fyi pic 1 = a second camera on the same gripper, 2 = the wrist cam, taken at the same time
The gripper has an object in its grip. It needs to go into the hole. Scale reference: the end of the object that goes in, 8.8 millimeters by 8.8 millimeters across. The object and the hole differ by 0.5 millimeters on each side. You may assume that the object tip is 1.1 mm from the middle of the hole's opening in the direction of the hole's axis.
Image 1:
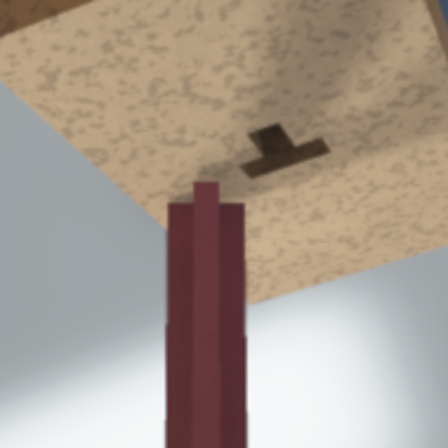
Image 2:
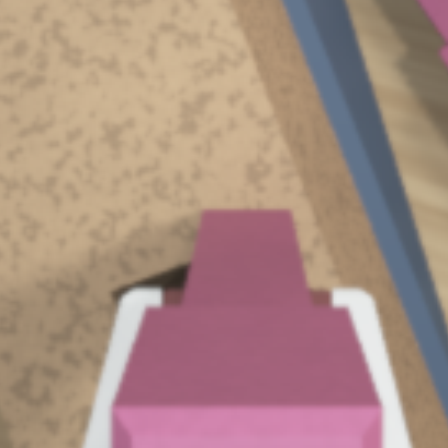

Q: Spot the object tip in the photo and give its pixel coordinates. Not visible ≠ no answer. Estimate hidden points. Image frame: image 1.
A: (206, 197)
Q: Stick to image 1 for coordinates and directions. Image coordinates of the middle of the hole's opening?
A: (276, 147)
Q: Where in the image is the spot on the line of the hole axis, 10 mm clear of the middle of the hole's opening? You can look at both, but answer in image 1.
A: (295, 230)
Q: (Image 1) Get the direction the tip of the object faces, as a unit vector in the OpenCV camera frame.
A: [-0.01, -0.93, 0.38]
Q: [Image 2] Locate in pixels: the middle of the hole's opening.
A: (170, 321)
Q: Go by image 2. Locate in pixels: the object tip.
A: (247, 254)
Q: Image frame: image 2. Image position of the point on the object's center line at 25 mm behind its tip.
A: (247, 300)
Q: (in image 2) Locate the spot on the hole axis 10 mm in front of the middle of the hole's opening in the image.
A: (148, 348)
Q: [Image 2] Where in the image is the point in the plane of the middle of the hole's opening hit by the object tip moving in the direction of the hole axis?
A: (248, 252)
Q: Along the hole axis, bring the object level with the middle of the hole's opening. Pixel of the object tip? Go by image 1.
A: (204, 189)
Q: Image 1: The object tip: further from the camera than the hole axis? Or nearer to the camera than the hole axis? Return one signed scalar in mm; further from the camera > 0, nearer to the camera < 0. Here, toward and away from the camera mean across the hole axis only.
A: +6.0
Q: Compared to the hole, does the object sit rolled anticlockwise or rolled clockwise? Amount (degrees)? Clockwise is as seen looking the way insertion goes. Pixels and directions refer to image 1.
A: Clockwise, 21°
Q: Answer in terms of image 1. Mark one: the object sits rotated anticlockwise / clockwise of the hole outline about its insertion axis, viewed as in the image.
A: clockwise
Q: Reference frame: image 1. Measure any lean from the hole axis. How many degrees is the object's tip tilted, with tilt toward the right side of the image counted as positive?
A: 10°
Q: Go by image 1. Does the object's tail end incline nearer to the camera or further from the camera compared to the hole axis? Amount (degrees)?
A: Further, 2°
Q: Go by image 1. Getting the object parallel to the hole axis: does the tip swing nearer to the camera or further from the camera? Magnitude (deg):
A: Further, 2°
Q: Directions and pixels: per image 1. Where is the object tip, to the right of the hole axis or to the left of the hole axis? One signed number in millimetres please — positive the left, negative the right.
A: +8.7
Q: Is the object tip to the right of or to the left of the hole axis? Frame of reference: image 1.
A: Left
